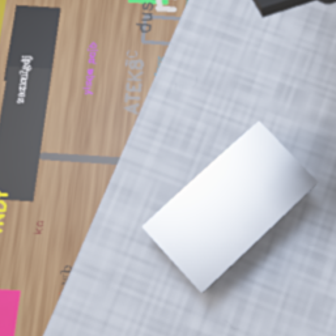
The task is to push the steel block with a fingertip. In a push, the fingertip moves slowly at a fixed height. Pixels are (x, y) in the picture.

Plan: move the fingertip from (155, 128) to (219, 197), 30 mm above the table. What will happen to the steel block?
It slides along with almost no turn.
